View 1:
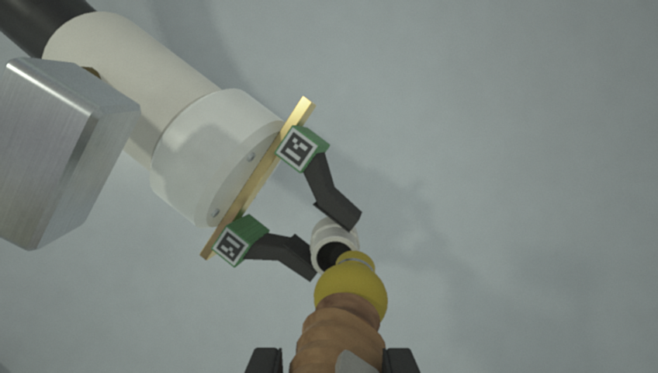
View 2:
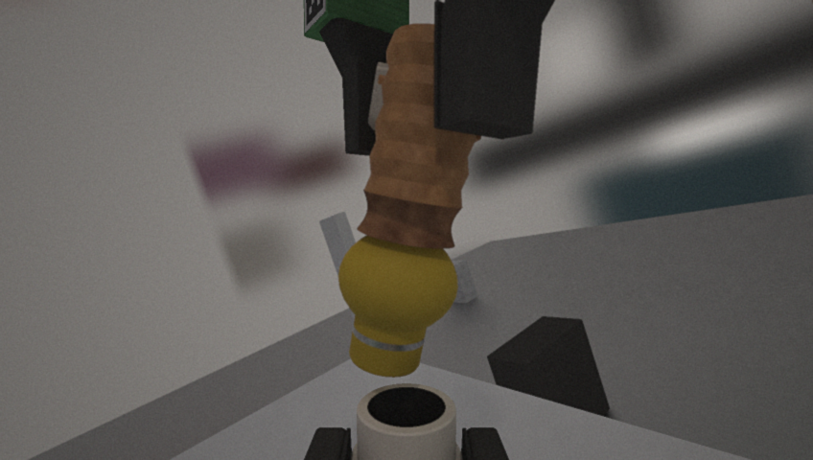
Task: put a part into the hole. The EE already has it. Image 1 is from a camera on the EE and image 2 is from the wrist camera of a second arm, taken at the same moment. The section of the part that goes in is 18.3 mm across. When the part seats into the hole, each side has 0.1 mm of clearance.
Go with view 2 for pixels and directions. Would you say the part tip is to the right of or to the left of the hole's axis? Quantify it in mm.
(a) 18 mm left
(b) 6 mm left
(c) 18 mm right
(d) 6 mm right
b
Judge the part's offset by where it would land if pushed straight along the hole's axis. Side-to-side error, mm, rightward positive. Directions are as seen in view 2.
-6 mm
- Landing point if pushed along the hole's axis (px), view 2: (384, 390)
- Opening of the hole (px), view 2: (406, 405)
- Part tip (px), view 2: (384, 358)
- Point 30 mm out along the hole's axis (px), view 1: (335, 296)
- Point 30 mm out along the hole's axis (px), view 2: (406, 279)
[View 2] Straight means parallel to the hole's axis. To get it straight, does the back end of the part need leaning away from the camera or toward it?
Away from the camera
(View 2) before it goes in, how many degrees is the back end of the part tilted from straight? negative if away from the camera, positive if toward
+5.2°
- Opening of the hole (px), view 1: (335, 258)
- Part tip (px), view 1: (355, 266)
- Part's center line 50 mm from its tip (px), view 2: (419, 163)
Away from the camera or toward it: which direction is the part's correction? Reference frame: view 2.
Toward the camera.
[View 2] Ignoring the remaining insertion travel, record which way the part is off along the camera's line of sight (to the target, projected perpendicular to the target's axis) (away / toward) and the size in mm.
Away, 8 mm
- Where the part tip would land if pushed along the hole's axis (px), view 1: (354, 257)
